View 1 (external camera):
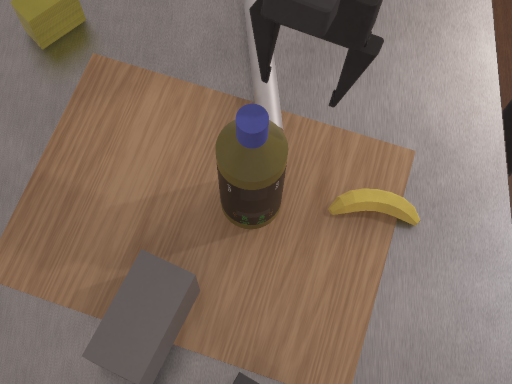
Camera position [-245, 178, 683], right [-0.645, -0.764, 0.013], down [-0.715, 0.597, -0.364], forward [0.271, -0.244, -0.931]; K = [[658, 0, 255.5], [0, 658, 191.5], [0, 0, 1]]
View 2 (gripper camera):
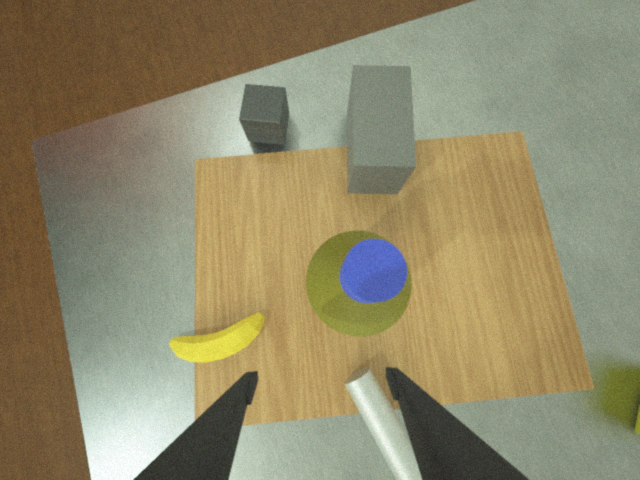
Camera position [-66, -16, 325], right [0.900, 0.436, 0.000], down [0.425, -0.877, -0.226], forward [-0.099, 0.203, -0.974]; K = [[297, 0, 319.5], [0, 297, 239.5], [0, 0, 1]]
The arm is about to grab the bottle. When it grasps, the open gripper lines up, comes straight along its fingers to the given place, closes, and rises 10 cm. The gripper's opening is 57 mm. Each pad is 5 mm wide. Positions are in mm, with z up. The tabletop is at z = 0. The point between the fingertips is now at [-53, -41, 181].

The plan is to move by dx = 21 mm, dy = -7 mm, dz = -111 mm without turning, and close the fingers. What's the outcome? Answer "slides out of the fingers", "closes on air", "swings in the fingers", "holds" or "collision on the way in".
closes on air

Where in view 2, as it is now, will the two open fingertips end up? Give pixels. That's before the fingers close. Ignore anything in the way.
[304, 365] and [375, 363]

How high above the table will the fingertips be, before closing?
70 mm

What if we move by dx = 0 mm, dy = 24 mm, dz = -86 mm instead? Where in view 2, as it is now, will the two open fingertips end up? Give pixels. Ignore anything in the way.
[296, 319] and [373, 317]

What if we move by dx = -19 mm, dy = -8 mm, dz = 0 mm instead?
[213, 372] and [339, 368]

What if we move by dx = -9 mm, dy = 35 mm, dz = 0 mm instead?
[275, 295] and [395, 291]

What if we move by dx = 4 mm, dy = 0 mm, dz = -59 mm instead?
[282, 358] and [371, 355]
